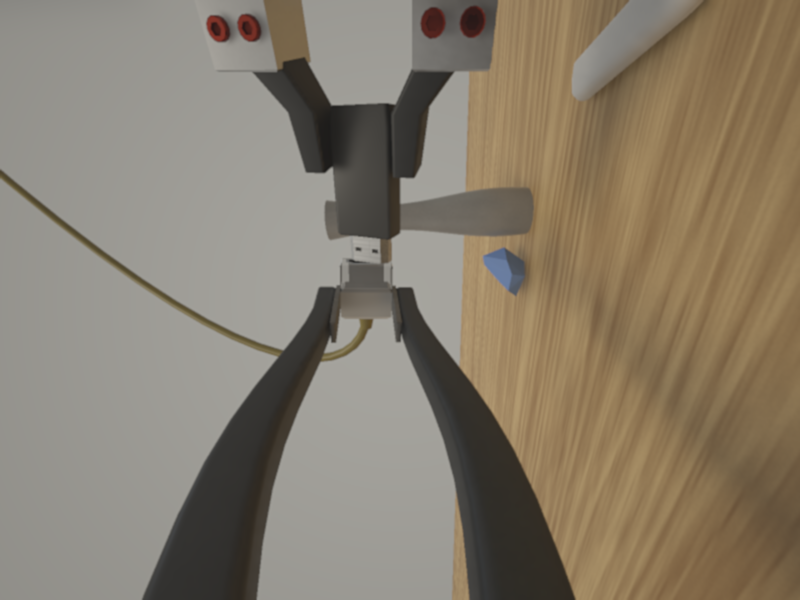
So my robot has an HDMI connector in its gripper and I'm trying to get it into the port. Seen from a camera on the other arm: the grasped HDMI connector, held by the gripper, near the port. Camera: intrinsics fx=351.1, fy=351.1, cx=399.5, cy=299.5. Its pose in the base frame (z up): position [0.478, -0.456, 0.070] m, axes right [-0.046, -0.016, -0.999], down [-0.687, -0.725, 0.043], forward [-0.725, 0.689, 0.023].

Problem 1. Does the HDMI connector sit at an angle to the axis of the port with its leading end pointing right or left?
Right
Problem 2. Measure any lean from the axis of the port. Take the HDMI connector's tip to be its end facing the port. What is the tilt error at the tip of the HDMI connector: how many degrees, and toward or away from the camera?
4° away from the camera
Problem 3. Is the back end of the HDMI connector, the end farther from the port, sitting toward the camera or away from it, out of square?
Toward the camera
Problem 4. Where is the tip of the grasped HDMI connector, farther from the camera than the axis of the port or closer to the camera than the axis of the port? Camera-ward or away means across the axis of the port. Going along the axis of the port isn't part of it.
Closer
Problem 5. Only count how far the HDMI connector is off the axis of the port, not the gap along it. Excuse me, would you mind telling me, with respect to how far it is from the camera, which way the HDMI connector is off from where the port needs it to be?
Too near the camera
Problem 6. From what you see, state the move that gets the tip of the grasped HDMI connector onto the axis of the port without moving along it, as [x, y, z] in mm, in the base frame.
[-10.8, 23.3, 3.7]
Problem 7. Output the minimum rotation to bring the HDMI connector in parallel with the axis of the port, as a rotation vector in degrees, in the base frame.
[-1, 2, 4]
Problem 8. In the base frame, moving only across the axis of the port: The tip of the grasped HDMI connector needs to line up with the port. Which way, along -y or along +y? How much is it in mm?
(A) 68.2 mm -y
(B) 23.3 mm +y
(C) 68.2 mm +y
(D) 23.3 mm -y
B
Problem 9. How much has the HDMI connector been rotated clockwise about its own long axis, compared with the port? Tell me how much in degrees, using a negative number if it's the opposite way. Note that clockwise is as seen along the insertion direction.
28
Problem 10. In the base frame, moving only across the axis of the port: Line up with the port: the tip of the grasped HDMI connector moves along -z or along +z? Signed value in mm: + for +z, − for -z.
3.7
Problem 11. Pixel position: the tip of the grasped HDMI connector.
[370, 260]
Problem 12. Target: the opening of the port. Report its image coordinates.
[366, 261]
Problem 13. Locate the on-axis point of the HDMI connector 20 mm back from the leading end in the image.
[367, 199]
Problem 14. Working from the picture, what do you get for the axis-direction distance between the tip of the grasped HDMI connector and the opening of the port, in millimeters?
7.3
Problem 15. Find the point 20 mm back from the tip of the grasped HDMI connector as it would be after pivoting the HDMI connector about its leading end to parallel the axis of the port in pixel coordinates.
[370, 199]
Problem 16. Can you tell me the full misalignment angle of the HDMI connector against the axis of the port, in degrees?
5
